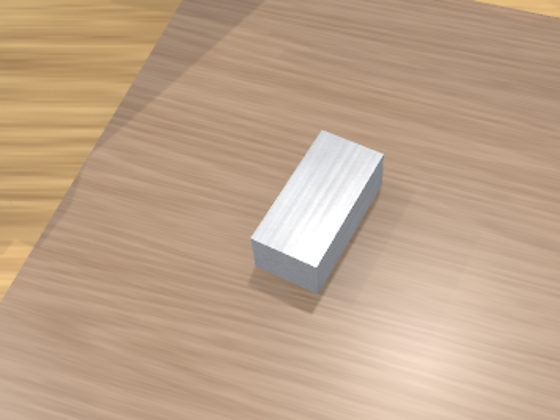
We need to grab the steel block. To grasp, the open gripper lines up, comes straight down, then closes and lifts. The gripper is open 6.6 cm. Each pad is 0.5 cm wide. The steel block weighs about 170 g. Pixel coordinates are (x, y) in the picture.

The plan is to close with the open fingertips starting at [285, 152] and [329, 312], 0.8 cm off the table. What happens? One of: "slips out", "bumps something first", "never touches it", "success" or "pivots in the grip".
success
